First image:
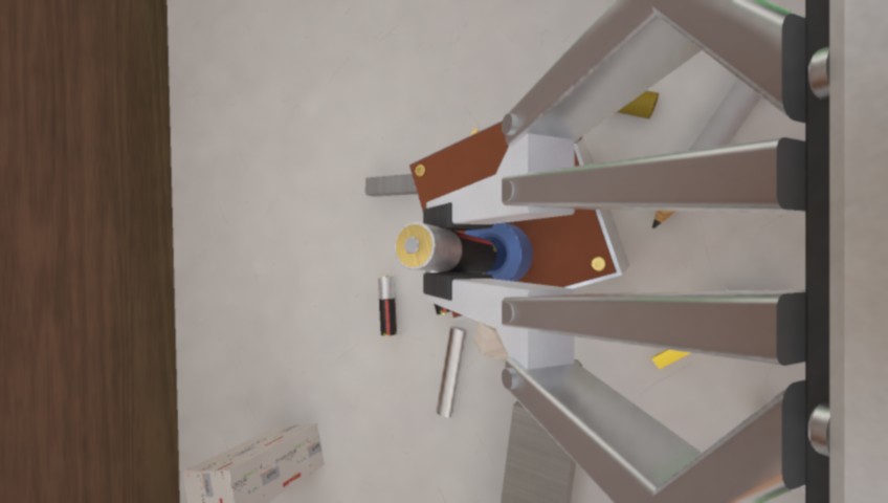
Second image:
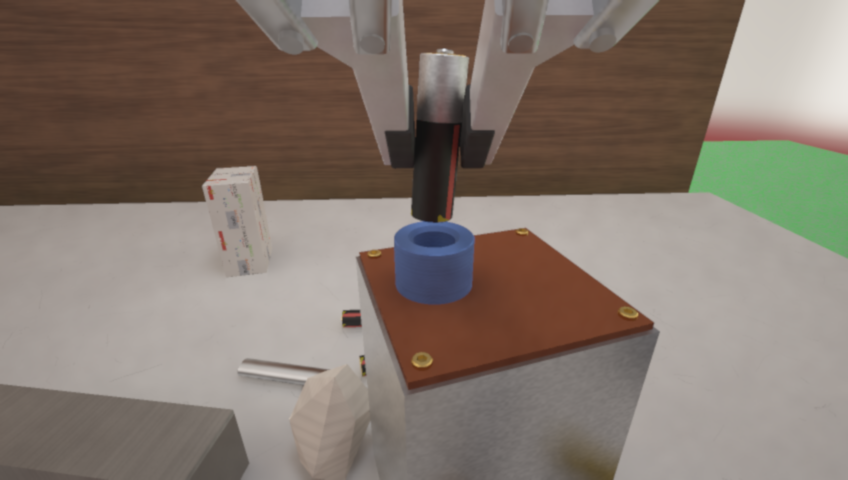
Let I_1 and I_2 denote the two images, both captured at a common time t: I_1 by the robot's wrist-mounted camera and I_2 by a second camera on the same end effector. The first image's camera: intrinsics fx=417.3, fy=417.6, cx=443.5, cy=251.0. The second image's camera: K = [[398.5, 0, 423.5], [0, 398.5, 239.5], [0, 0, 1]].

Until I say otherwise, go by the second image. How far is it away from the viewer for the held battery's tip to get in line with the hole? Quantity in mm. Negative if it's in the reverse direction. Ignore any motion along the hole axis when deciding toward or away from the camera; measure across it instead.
-1
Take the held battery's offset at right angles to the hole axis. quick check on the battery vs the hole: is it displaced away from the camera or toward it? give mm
away from the camera, 1 mm
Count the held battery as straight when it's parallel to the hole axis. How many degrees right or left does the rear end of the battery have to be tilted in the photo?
4° left.
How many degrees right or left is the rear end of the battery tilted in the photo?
4° right.
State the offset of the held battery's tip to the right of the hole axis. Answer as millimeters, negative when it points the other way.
-1
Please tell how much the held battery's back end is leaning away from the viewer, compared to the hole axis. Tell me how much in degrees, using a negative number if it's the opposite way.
3
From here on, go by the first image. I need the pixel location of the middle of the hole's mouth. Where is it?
(488, 254)
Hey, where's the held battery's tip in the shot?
(480, 256)
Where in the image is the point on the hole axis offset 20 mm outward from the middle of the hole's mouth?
(470, 254)
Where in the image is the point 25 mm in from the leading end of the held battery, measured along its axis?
(452, 251)
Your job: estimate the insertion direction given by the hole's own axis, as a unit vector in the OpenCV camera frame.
[0.43, 0.00, 0.90]
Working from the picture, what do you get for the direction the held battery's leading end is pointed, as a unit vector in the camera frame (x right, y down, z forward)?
[0.48, 0.07, 0.88]
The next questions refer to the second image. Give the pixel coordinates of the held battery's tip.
(431, 216)
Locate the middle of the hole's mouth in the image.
(434, 235)
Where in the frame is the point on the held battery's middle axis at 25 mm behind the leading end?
(437, 141)
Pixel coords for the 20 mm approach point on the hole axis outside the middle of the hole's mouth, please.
(434, 180)
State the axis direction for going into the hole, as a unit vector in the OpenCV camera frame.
[0.01, 0.90, 0.44]
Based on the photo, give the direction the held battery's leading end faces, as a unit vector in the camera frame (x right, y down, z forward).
[-0.07, 0.92, 0.38]
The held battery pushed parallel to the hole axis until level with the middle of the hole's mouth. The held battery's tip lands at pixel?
(431, 234)
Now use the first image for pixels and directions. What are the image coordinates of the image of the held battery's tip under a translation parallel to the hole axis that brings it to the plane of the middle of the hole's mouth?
(486, 256)
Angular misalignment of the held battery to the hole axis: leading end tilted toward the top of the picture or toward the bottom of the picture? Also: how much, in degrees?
4 degrees down
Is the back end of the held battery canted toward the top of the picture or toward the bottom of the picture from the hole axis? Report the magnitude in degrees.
4 degrees up
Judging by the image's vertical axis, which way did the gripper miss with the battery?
Down
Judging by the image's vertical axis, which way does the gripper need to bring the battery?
Up
